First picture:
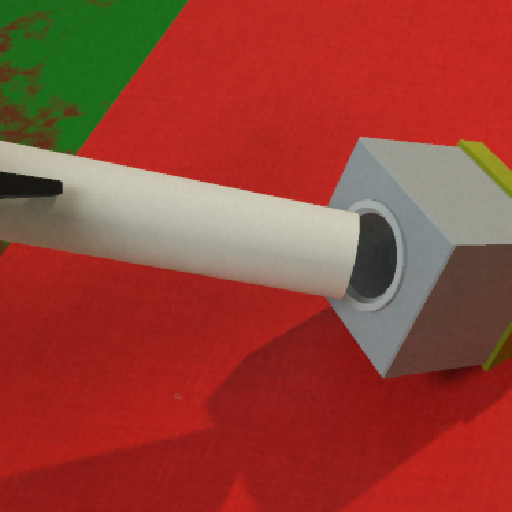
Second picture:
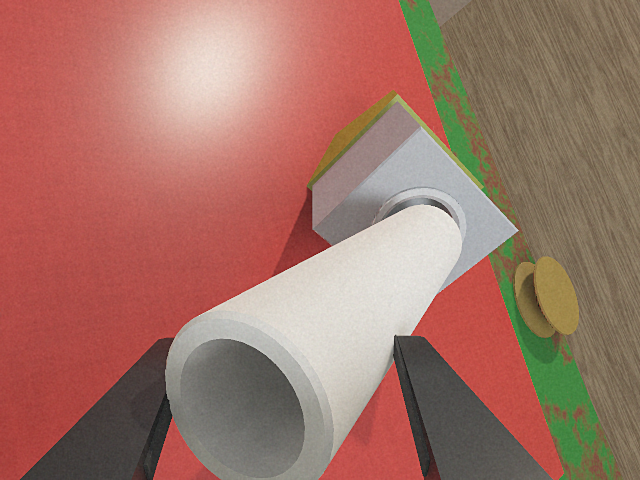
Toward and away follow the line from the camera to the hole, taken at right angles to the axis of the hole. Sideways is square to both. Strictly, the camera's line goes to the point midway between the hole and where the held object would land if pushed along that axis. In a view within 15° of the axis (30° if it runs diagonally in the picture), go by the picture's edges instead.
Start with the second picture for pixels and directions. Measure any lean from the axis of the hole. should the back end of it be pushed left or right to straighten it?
right
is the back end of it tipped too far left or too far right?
left
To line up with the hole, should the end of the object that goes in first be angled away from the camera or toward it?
toward
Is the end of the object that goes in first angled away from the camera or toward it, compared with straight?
away
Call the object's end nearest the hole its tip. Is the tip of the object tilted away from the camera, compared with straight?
Yes
